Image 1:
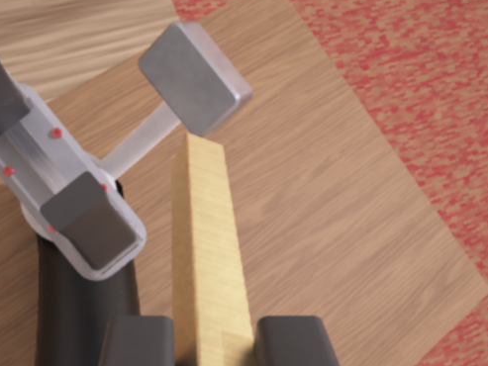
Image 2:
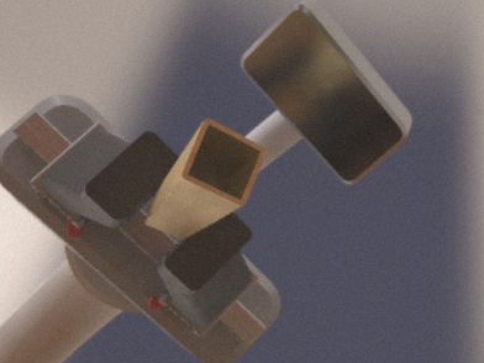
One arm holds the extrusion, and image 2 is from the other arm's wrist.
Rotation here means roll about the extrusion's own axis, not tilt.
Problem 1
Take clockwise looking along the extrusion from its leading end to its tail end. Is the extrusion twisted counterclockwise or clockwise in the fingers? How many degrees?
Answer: 22° counterclockwise
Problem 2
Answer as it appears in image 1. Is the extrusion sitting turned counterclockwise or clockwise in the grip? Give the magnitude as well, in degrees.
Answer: 22° clockwise
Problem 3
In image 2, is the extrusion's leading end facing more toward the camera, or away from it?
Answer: Toward
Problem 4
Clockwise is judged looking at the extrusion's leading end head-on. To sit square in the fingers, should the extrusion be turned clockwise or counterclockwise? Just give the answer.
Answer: Clockwise
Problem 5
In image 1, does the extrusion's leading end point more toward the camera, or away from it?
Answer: Away
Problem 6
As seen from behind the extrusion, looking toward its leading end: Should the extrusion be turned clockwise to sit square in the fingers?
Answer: No
